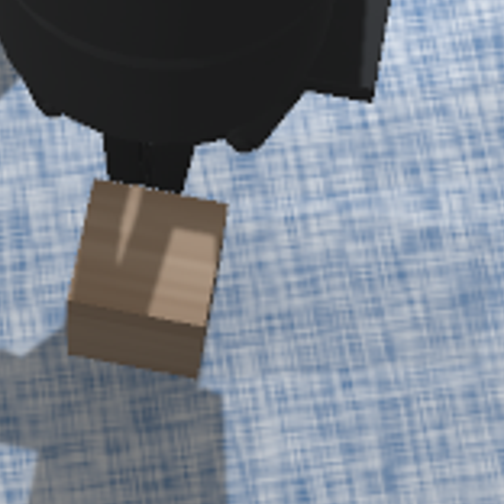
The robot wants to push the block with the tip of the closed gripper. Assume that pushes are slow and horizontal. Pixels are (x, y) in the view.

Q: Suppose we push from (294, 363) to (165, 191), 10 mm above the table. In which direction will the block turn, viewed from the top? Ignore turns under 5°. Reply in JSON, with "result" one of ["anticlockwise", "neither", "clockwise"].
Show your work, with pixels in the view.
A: In the view, it goes mostly up.
The center of mass is at (146, 280). Projected to the push's height, it's at (145, 291).
The push's line passes right of the center of mass.
Pushing up, right of the center of mass, turns it counterclockwise.
Answer: {"result": "anticlockwise"}
